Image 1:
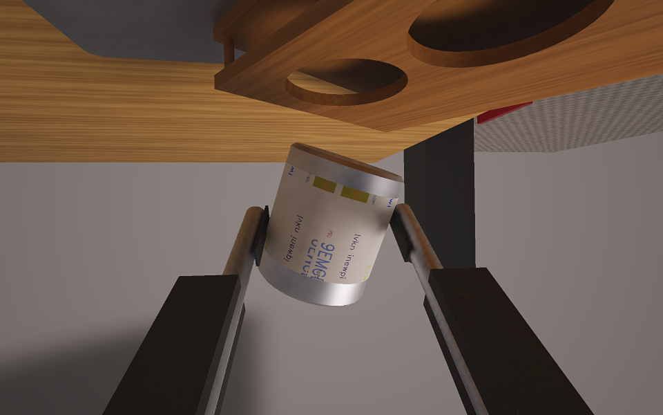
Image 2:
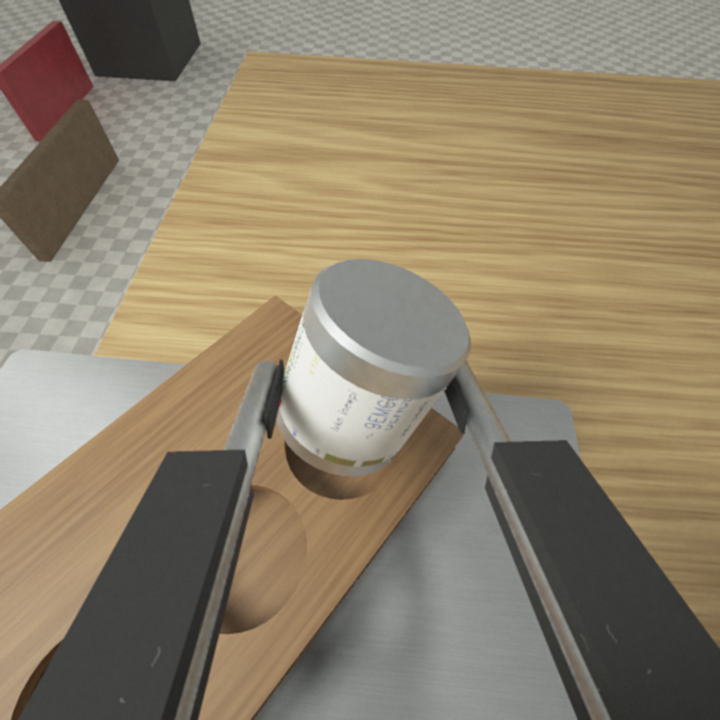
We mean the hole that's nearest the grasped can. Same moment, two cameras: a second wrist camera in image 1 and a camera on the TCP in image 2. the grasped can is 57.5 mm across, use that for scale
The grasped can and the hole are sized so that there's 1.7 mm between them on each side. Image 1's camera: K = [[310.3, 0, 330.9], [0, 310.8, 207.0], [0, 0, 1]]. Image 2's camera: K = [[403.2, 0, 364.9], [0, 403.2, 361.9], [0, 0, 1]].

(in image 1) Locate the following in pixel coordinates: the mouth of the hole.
(345, 86)
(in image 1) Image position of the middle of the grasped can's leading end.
(348, 159)
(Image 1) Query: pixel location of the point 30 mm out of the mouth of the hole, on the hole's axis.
(346, 146)
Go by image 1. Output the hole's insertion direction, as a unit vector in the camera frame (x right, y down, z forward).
[-0.02, -1.00, -0.01]
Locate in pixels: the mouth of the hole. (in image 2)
(343, 440)
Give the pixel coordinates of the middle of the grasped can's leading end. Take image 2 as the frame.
(340, 418)
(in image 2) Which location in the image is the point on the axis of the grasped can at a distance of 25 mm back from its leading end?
(358, 382)
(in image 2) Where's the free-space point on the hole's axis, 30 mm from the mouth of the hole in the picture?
(341, 416)
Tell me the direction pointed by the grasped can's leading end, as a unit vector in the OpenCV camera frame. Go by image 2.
[-0.33, 0.66, 0.67]
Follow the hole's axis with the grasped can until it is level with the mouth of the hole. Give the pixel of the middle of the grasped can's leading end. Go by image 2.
(342, 447)
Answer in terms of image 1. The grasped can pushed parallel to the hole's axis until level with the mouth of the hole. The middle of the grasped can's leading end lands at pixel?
(347, 83)
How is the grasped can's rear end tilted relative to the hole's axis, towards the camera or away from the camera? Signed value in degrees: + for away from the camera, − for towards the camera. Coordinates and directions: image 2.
11.1
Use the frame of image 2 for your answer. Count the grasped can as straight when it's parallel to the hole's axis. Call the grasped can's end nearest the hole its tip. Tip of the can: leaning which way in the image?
Left
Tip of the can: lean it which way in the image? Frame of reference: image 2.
Right
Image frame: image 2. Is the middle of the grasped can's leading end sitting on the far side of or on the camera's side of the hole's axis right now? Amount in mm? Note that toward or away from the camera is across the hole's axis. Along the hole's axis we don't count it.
4.0 mm to the camera's side
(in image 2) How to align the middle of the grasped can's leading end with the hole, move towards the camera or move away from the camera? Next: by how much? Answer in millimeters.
4.0 mm away
